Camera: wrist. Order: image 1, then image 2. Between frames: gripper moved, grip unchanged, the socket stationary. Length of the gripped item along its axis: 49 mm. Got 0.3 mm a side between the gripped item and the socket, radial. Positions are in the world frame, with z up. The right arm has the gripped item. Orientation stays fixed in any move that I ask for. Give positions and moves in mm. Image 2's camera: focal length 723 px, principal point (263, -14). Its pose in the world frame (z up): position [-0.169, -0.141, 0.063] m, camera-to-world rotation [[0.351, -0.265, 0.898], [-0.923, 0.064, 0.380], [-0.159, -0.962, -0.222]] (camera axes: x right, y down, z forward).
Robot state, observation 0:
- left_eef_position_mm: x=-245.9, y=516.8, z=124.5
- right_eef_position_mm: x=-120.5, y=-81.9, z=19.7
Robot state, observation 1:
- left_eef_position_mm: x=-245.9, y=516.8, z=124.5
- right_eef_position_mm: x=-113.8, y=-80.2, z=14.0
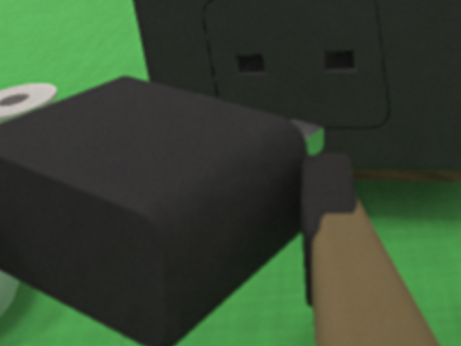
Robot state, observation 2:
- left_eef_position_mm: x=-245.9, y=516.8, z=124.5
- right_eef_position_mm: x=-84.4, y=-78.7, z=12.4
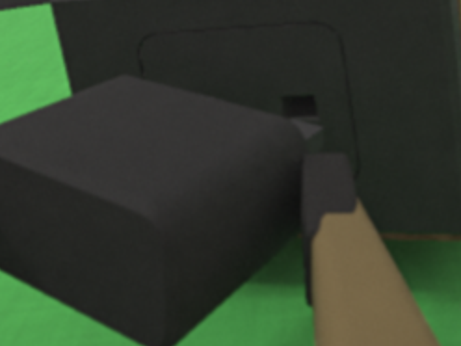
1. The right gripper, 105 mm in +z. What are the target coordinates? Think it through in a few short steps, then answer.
Now at x=-84.4, y=-78.7, z=12.4
Move by x=0.0, y=0.0, z=105.0
x: -84.4 + 0.0 = -84.4
y: -78.7 + 0.0 = -78.7
z: 12.4 + 105.0 = 117.4
=> x=-84.4, y=-78.7, z=117.4
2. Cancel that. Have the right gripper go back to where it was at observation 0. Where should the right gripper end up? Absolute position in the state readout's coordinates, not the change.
x=-120.5, y=-81.9, z=19.7
